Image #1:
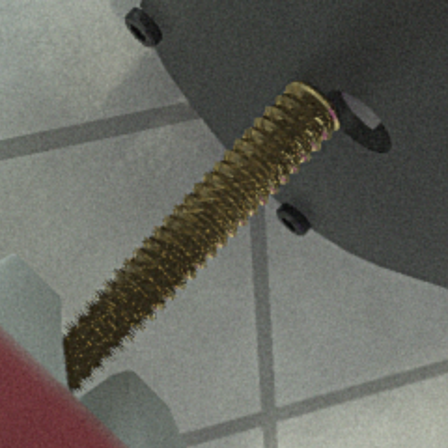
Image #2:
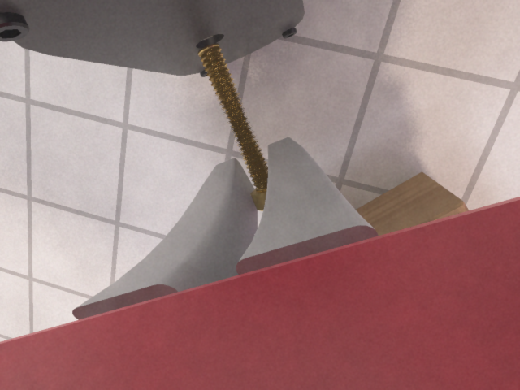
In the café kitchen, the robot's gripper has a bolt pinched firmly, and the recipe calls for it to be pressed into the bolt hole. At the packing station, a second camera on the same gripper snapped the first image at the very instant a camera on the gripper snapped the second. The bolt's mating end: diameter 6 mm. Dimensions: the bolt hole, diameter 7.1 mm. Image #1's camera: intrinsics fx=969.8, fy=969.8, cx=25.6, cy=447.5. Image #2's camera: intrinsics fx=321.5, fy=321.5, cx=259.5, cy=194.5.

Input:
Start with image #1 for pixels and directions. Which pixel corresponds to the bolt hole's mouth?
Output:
(358, 122)

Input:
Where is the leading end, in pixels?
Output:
(316, 103)

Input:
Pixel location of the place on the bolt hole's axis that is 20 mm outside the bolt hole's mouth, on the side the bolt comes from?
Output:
(191, 297)

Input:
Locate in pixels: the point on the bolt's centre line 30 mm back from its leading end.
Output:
(77, 354)

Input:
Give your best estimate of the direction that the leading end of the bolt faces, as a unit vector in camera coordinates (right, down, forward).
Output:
[0.69, -0.72, -0.09]

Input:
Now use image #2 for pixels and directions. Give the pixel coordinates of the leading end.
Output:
(208, 48)

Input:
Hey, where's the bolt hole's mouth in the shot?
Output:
(210, 41)

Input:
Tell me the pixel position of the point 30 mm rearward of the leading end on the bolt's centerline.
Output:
(254, 160)

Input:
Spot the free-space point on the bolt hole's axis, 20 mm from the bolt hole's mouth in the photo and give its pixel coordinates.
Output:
(242, 122)

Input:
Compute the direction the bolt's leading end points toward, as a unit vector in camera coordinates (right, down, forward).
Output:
[-0.38, -0.90, -0.22]

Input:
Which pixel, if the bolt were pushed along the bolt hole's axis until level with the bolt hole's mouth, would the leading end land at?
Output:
(208, 47)

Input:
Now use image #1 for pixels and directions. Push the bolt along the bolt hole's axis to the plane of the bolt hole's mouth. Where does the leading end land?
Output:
(318, 101)

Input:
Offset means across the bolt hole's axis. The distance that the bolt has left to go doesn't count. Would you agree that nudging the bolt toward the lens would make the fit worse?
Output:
No

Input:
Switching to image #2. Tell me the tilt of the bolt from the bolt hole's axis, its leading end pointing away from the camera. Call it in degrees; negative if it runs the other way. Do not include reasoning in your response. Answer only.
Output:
-1
